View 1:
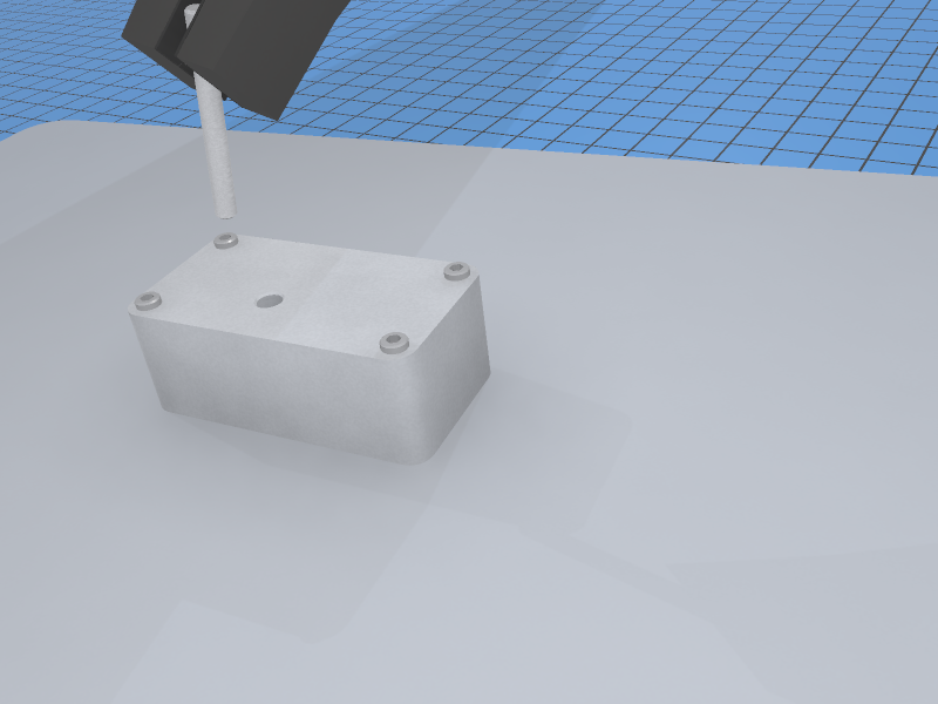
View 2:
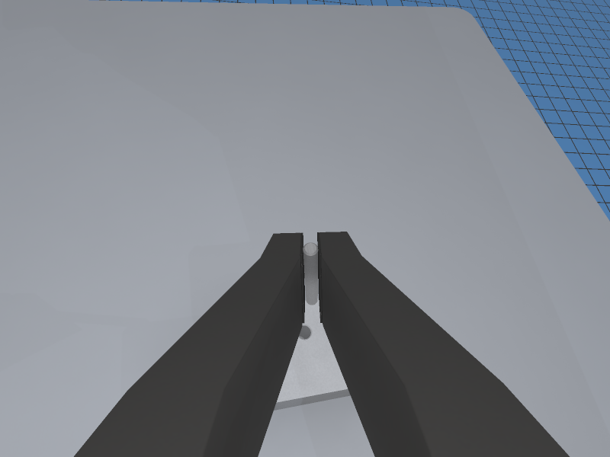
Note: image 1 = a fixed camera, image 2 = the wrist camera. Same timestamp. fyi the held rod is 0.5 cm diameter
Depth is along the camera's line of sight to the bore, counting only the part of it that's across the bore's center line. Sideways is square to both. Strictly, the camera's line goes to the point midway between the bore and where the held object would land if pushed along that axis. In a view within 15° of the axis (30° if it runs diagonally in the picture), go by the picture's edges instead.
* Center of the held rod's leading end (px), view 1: (226, 214)
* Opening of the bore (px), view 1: (269, 299)
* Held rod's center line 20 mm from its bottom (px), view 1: (215, 135)
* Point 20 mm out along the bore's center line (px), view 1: (250, 228)
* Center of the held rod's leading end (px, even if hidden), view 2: (311, 300)
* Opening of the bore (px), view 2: (304, 331)
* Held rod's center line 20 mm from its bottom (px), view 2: (311, 281)
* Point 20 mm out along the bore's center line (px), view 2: (310, 318)
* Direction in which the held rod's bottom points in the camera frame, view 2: [0.02, 0.51, 0.86]
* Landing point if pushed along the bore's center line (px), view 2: (303, 319)
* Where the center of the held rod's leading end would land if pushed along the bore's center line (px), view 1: (252, 312)

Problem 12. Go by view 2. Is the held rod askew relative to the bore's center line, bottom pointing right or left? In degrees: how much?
Right, 9°

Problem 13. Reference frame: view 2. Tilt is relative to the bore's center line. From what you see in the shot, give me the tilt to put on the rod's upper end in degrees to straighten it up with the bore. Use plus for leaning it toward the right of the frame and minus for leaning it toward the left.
9°

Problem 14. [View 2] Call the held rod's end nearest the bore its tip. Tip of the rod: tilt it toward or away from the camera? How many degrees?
Toward, 4°

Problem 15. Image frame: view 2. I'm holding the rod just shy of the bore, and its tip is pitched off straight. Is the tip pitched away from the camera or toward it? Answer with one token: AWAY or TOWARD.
AWAY

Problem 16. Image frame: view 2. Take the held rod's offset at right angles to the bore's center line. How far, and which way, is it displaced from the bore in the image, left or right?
3.1 mm left

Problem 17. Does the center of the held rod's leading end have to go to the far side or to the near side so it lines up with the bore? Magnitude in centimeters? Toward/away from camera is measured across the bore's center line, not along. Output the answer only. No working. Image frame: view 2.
Near side, 0.54 cm

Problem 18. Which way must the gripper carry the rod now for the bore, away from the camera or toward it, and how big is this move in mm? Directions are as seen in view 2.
Toward the camera, 5.4 mm.

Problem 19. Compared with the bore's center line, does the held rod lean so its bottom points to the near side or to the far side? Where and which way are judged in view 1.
Far side

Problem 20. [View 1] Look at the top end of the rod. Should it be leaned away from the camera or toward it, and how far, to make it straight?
Away from the camera, 8 degrees

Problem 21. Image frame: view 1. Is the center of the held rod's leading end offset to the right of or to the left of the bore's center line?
Left
